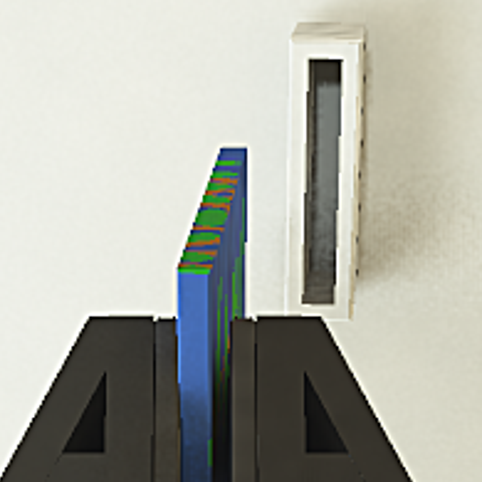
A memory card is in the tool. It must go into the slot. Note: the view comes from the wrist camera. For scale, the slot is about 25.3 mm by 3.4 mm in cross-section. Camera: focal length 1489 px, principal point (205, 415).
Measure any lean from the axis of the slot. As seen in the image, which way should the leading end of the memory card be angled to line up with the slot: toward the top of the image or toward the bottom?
bottom
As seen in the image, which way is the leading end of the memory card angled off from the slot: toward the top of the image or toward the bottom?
top
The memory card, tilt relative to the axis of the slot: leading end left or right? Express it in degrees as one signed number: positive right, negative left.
-2
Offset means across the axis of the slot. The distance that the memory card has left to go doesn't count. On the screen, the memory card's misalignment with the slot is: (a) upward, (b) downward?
(b) downward
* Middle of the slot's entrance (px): (321, 185)
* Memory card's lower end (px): (233, 290)
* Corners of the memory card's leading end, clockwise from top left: (221, 146), (247, 147), (245, 424), (220, 423)
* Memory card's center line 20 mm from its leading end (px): (211, 381)
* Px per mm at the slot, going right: 9.9
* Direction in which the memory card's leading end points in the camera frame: [0.09, -0.40, 0.91]
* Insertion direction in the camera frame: [0.12, -0.37, 0.92]
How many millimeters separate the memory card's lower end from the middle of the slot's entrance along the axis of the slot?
Hard to tell when looking along the axis: probably 24 to 41 mm. A side view would settle it.
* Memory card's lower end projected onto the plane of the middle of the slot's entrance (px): (266, 199)
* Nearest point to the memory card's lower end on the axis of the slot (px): (301, 274)
